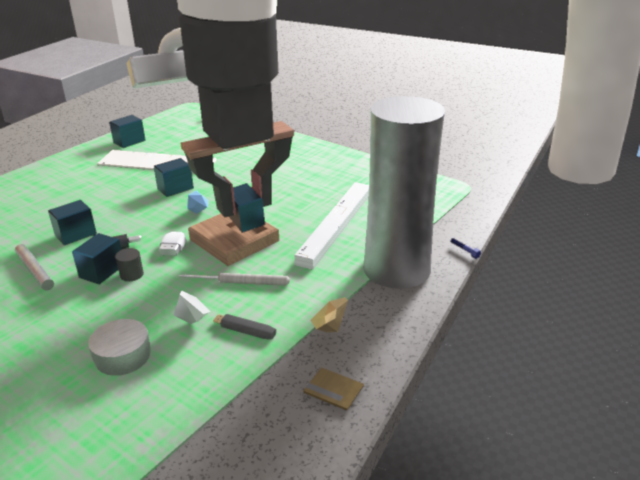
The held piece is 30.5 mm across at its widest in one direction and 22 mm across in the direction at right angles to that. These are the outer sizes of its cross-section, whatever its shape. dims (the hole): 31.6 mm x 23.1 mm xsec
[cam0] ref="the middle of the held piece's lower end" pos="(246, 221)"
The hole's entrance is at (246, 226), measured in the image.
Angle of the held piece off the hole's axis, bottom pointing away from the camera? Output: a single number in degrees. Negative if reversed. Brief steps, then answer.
If it were straight, the held piece would be seen about 59° from end-on
It's seen about 56° from end-on
Its top leans 59 - 56 = 3° toward the camera, so its bottom points away from the camera
=> 3
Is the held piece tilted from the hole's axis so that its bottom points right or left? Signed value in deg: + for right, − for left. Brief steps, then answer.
Bottom at (246, 221)
20 mm back along its center line: (243, 201)
If it were straight, that would be at (244, 200)
The difference has a component of 1.1 px left
At about 1.2 px/mm, that's 1.1 / 1.2 = 0.9 mm
Its top leans asin(0.9 / 20) = 3° that way, so its bottom points right
=> 3
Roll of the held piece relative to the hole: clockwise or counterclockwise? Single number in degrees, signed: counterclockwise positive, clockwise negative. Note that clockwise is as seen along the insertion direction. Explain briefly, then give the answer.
Across its bottom, its midline runs from (235, 224) to (257, 217)
Matched to the hole, that would run from (237, 226) to (255, 216)
So it's rolled about 14° clockwise
=> -14
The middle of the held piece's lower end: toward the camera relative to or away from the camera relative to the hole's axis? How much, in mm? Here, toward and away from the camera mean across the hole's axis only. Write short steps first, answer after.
Bottom at (246, 221), hole at (246, 226)
Gap along the axis ≈ 10.4 mm
Pushed straight in, it lands at (247, 231)
Its miss has a component of 4.6 px toward the camera
Scale that way ≈ 0.6 px/mm
Offset = 4.6 / 0.6 = 7.7 mm
=> 7.7 mm toward
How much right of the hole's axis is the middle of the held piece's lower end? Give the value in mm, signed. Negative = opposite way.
0.5
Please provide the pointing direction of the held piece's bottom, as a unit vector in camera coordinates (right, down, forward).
[0.05, 0.80, 0.60]
